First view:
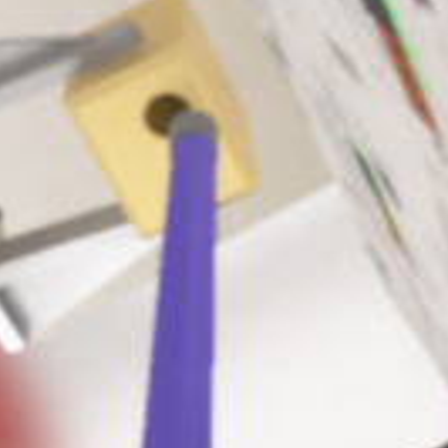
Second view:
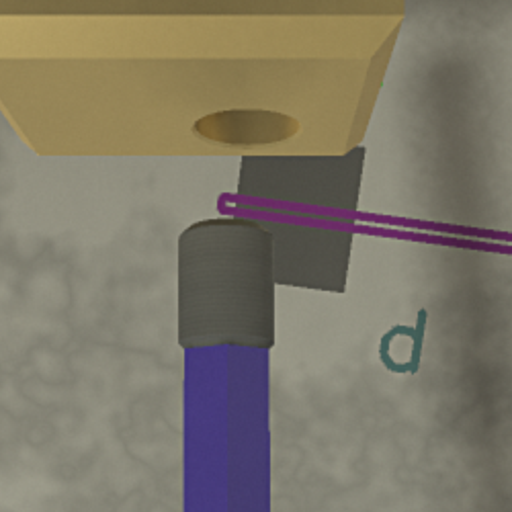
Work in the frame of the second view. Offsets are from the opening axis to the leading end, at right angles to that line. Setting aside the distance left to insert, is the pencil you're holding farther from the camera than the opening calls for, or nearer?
Farther
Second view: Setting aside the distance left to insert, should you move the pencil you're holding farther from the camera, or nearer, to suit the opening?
Nearer
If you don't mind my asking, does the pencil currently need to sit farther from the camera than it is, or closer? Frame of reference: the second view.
closer
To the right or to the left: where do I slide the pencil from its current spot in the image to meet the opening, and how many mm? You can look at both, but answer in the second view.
To the right, 2.2 mm
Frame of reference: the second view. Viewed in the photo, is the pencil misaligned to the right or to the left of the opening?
Left
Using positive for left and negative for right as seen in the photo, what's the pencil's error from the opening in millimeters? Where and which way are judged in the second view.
+2.2 mm
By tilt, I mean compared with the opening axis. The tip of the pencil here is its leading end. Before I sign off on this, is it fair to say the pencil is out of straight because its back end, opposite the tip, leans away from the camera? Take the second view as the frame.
No
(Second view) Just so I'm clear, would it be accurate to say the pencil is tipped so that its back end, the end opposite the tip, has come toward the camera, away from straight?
Yes
